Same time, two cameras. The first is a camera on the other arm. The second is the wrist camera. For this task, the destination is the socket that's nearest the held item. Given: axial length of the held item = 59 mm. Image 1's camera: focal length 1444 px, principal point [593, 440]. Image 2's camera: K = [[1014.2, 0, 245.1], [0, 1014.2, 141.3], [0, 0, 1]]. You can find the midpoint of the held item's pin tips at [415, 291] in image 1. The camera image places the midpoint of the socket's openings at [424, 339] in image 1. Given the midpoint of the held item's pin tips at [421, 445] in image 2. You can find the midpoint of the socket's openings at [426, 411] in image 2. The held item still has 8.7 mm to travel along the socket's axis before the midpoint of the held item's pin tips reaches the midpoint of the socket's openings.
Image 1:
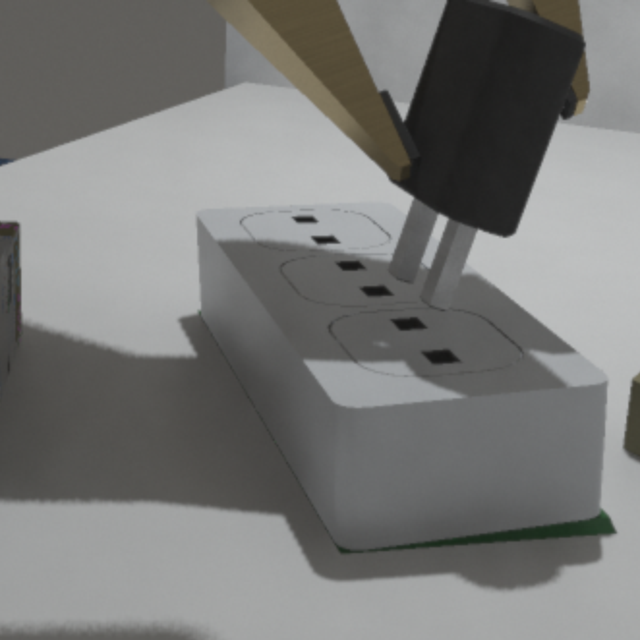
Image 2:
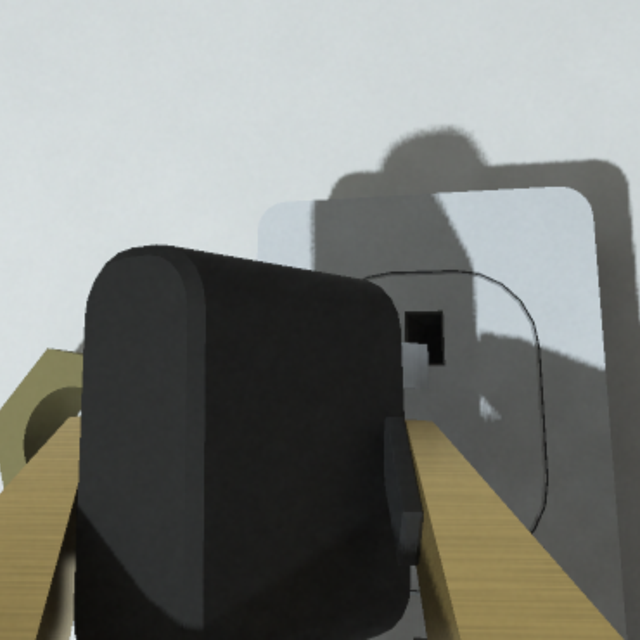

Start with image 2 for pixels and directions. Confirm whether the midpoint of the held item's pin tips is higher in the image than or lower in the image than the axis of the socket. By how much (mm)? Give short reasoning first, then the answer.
Tip at [421, 445], socket at [426, 411]
Gap along the axis ≈ 8.7 mm
Pushed straight in, it lands at [430, 444]
Its miss has a component of 33.7 px toward the bottom of the picture
Scale that way ≈ 6.83 px/mm
Offset = 33.7 / 6.83 = 4.9 mm
Answer: Lower, 4.9 mm

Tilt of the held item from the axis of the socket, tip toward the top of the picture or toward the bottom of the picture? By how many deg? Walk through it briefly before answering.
Tip at [421, 445]
50 mm back along its center line: [187, 458]
If it were straight, that would be at [342, 451]
The difference has a component of 8.7 px toward the bottom of the picture
At about 10.19 px/mm, that's 8.7 / 10.19 = 0.9 mm
Its tail end leans asin(0.9 / 50) = 1° that way, so its tip points toward the top of the picture
Answer: Up, 1 deg

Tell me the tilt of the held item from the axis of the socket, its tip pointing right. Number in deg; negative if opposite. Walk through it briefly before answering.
Tip at [421, 445]
50 mm back along its center line: [187, 458]
If it were straight, that would be at [342, 451]
The difference has a component of 164.2 px left
At about 9.29 px/mm, that's 164.2 / 9.29 = 17.7 mm
Its tail end leans asin(17.7 / 50) = 21° that way, so its tip points right
Answer: 21
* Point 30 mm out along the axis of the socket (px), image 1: [425, 193]
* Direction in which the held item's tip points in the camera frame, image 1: [-0.36, 0.91, 0.19]
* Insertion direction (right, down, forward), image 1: [-0.05, 0.93, 0.37]
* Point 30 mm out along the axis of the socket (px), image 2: [390, 406]
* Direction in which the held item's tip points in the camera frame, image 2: [0.63, 0.20, 0.75]
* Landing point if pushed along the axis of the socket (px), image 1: [415, 332]
